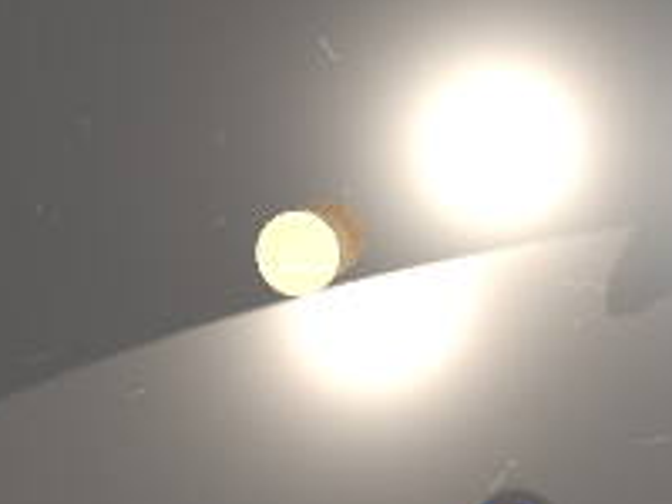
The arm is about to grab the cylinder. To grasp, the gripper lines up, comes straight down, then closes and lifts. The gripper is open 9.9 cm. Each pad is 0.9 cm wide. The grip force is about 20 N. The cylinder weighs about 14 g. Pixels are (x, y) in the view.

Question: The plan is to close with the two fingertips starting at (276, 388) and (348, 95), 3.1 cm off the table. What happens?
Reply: It's held firmly, and lifts cleanly.
